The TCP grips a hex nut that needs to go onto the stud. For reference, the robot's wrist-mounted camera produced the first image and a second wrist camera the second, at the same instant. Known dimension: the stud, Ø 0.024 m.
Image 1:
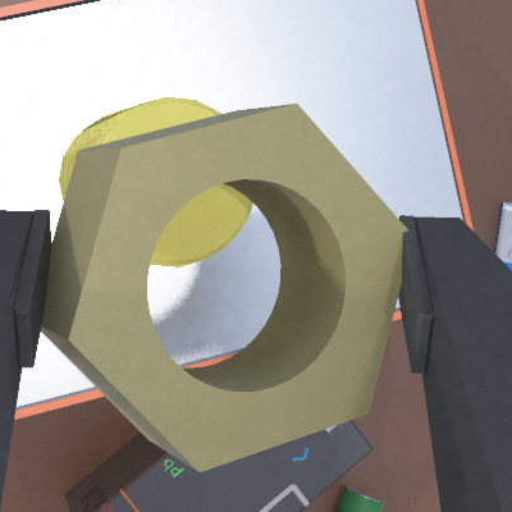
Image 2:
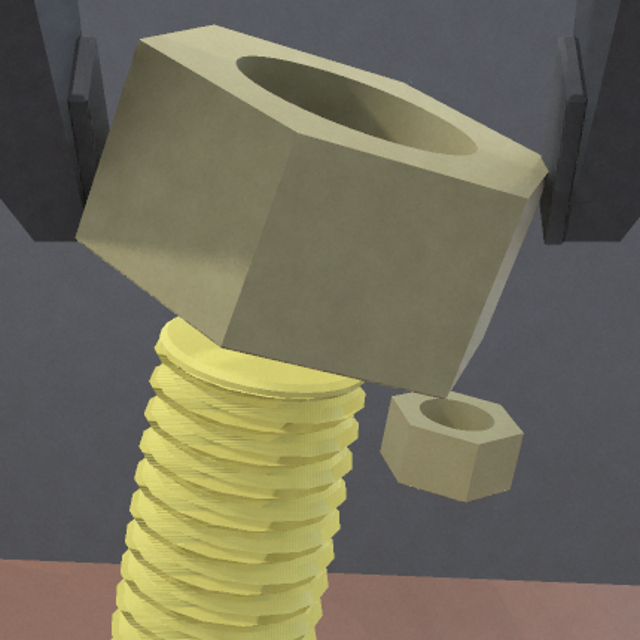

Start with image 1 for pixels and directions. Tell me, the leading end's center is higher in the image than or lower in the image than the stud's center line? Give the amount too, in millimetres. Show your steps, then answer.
Leading end at (193, 273), stud at (175, 181)
Gap along the axis ≈ 10.1 mm
Pushed straight on, it lands at (180, 267)
Its miss has a component of 85.7 px toward the bottom of the picture
Scale that way ≈ 7.26 px/mm
Offset = 85.7 / 7.26 = 11.8 mm
So: lower, 11.8 mm
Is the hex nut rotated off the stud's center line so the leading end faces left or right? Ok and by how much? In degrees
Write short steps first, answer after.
Leading end at (193, 273)
20 mm back along its center line: (248, 285)
If it were straight, that would be at (221, 285)
The difference has a component of 27.2 px right
At about 8.42 px/mm, that's 27.2 / 8.42 = 3.2 mm
Its back end leans asin(3.2 / 20) = 9° that way, so its leading end points left
So: left, 9 degrees
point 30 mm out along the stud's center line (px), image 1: (214, 184)
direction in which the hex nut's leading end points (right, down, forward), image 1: [-0.36, 0.00, 0.93]
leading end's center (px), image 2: (287, 293)
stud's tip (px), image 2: (265, 344)
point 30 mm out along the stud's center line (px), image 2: (314, 76)
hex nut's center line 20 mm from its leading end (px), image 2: (356, 108)
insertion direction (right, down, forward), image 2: [-0.18, 0.94, 0.30]
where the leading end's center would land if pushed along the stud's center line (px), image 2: (270, 385)
